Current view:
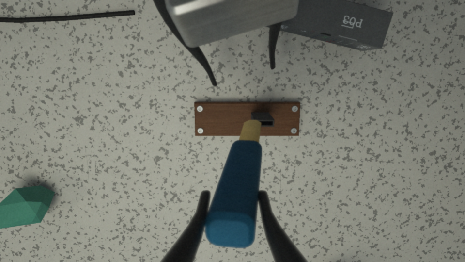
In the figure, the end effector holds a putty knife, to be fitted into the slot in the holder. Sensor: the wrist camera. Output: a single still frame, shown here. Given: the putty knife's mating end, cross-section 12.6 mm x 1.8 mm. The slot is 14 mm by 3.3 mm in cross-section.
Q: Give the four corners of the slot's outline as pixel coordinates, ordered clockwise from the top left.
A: (255, 121), (272, 121), (272, 125), (255, 125)
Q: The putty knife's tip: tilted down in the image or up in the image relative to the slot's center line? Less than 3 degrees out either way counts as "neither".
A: Up
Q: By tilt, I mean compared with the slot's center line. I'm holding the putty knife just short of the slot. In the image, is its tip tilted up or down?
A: Up
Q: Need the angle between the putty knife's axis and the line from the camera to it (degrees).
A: 17.4 degrees
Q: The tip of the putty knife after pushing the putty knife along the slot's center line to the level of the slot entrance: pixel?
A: (252, 118)
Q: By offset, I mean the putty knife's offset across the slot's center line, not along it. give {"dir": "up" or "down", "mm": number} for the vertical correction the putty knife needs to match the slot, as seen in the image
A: {"dir": "down", "mm": 4.0}
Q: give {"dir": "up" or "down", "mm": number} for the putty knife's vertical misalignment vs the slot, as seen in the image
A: {"dir": "up", "mm": 4.0}
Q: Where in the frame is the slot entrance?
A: (264, 123)
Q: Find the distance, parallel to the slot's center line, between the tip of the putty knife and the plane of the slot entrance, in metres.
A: Unclear from nearly end-on: roughly 0.0020 to 0.0260 m. A look from the side would settle it.
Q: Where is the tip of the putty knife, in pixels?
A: (253, 120)
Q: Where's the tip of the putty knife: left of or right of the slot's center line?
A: Left
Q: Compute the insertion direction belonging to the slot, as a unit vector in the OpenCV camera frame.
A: [0.00, -0.20, 0.98]
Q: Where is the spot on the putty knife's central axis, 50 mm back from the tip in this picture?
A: (248, 144)
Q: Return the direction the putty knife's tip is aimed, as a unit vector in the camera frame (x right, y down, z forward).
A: [0.13, -0.32, 0.94]
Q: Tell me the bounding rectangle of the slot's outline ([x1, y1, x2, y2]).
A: [255, 121, 272, 125]
